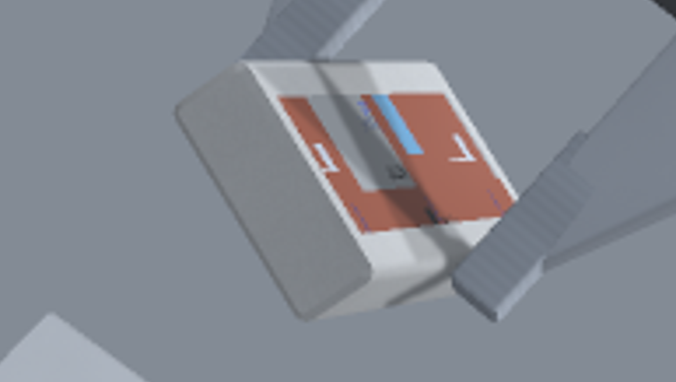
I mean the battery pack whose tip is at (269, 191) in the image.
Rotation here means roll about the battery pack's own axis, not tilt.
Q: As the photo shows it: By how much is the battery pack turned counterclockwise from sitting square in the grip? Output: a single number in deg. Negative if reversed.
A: -19
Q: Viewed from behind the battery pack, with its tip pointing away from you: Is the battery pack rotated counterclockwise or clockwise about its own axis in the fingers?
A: counterclockwise
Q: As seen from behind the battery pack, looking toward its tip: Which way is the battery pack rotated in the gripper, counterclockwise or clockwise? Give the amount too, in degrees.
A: 19 degrees counterclockwise
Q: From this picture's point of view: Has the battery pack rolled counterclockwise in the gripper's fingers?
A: no
